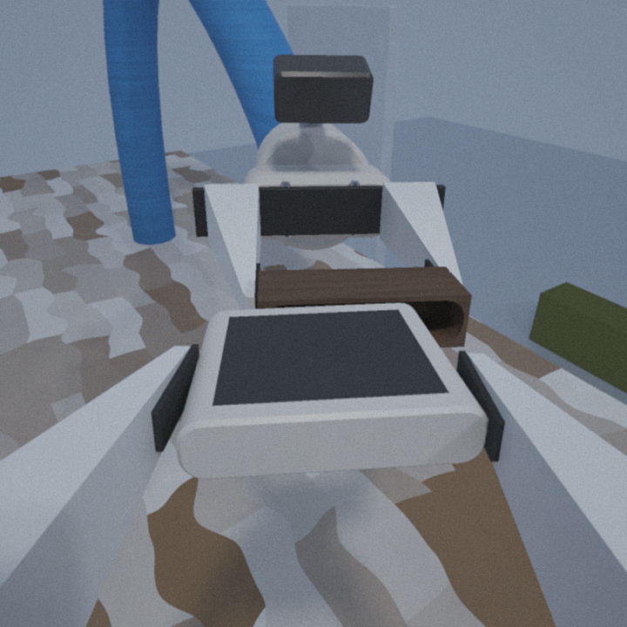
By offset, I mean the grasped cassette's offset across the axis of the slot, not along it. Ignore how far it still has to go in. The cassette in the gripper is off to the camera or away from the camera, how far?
To the camera, 6.3 mm.

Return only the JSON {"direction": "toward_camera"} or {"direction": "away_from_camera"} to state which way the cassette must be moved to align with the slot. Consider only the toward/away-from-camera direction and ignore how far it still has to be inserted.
{"direction": "away_from_camera"}

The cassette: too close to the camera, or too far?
Too close

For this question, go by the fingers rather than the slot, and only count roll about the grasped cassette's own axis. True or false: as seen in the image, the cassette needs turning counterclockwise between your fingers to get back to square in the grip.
False

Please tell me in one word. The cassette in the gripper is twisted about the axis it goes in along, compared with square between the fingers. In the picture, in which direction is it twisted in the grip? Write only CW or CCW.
CCW

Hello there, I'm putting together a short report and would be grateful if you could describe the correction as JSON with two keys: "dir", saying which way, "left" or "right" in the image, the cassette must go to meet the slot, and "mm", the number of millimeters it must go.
{"dir": "right", "mm": 13.2}

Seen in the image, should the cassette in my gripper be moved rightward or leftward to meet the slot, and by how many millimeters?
Rightward, 13.2 mm

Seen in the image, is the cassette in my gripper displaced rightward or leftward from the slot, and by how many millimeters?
Leftward, 13.2 mm

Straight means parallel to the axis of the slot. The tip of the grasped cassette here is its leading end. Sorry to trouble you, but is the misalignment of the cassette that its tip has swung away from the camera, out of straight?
Yes
